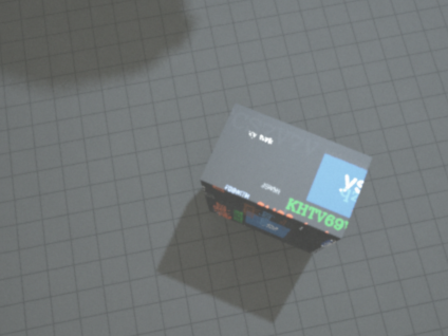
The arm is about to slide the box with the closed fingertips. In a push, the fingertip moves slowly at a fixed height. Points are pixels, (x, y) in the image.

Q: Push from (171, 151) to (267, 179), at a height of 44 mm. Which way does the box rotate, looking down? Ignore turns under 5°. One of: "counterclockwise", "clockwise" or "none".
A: none
